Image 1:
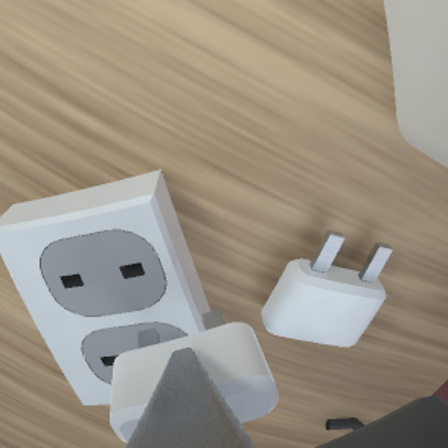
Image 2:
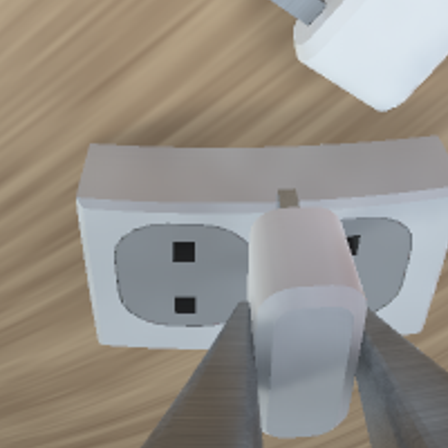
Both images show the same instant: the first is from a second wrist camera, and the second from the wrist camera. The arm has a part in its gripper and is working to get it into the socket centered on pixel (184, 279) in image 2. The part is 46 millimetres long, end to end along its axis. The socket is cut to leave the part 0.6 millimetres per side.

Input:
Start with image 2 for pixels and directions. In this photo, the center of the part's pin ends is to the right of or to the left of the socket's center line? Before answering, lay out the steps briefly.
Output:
Leading end at (283, 237), socket at (184, 279)
Gap along the axis ≈ 4.9 mm
Pushed straight in, it lands at (281, 223)
Its miss has a component of 99.7 px to the right
Scale that way ≈ 4.19 px/mm
Offset = 99.7 / 4.19 = 23.8 mm
=> Right

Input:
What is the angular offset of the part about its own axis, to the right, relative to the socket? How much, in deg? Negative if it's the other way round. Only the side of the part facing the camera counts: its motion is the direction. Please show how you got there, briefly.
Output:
Across its leading end, its midline runs from (274, 237) to (292, 236)
Matched to the socket, that would run from (274, 237) to (292, 236)
So it's rolled about 0°
=> 0

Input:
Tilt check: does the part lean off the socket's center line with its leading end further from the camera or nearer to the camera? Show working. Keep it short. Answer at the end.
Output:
If it were straight, the part would be seen about 46° from end-on
It's seen about 37° from end-on
Its back end leans 46 - 37 = 9° nearer to the camera, so its leading end points further from the camera
=> Further

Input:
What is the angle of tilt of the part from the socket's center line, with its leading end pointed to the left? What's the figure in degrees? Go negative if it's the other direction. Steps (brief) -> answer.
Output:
Leading end at (283, 237)
30 mm back along its center line: (297, 322)
If it were straight, that would be at (298, 336)
The difference has a component of 0.8 px to the left
At about 5.29 px/mm, that's 0.8 / 5.29 = 0.2 mm
Its back end leans asin(0.2 / 30) = 0° that way
=> 0

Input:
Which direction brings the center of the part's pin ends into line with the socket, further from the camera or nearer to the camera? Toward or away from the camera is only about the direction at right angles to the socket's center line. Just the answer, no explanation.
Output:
Further

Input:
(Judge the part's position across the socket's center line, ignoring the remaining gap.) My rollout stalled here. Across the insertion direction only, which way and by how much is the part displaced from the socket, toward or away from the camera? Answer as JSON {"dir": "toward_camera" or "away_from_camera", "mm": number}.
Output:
{"dir": "toward_camera", "mm": 19.8}

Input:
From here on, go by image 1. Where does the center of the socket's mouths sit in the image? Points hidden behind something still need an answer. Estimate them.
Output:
(101, 276)

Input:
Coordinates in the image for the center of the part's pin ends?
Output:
(180, 324)

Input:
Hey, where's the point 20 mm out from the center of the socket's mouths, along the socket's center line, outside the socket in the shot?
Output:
(87, 310)

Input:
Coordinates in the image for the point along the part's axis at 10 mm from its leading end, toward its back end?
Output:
(183, 341)

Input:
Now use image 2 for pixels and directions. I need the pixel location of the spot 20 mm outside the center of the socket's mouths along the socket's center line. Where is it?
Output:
(182, 339)

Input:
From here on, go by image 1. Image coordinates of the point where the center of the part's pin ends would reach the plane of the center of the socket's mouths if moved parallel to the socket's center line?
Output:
(181, 315)

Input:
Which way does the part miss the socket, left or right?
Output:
right
